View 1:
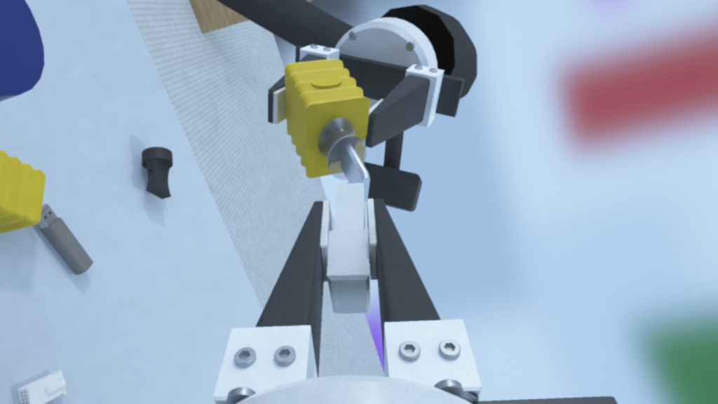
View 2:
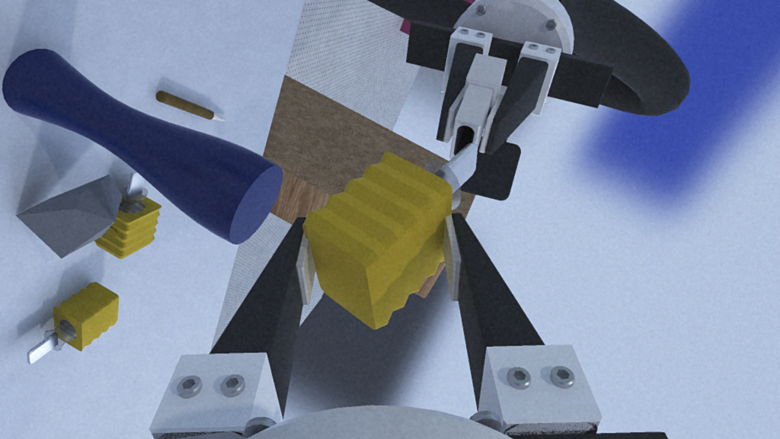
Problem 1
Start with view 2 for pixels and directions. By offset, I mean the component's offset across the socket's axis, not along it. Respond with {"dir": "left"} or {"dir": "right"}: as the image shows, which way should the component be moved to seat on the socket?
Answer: {"dir": "left"}
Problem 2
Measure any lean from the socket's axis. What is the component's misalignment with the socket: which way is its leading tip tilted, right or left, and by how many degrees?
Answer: Right, 21.4 degrees
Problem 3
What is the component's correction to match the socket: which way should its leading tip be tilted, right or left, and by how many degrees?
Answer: Left, 21.4 degrees
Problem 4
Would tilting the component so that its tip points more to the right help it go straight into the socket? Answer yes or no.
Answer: no
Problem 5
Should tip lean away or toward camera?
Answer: toward
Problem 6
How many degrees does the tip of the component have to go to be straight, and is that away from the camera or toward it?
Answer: 2.1°, toward the camera
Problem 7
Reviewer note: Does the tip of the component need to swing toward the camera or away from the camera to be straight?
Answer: The tip needs to swing 2.1° toward the camera.
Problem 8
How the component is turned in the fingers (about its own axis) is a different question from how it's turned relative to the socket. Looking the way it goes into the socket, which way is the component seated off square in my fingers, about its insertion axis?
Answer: Counterclockwise
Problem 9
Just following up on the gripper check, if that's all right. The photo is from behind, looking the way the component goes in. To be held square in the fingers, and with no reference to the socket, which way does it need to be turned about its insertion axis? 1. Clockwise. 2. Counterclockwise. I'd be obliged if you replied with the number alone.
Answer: 1
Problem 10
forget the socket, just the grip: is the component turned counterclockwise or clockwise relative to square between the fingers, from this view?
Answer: counterclockwise
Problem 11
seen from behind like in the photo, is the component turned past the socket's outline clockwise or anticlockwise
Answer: anticlockwise
